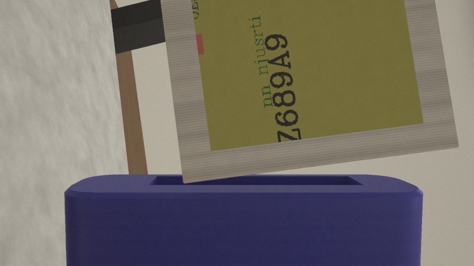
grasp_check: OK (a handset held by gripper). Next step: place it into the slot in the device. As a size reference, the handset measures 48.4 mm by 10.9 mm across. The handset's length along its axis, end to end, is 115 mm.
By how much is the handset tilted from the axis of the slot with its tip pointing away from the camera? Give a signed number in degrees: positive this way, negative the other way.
-6.3

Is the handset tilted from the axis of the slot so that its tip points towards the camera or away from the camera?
towards

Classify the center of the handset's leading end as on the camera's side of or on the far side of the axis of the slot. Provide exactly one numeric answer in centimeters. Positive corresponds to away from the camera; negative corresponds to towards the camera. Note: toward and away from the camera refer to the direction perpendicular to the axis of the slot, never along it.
-2.0

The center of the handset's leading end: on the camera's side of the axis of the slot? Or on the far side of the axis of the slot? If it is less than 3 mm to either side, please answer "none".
camera's side

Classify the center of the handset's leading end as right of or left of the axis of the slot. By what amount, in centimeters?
1.3 cm right

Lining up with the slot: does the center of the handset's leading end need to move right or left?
left

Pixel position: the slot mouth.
(254, 180)

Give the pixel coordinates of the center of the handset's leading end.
(314, 165)

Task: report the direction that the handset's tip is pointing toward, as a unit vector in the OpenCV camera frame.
[0.13, 0.99, -0.06]

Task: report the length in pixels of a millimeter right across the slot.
4.1

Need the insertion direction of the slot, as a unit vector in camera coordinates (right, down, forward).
[0.00, 1.00, 0.07]

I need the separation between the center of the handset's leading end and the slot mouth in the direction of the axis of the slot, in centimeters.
0.7

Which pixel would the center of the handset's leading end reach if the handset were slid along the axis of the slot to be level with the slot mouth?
(313, 201)

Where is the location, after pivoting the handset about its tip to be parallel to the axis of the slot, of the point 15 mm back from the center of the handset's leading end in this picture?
(315, 84)

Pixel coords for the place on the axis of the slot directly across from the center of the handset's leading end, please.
(254, 151)

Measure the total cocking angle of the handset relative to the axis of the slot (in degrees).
10.6
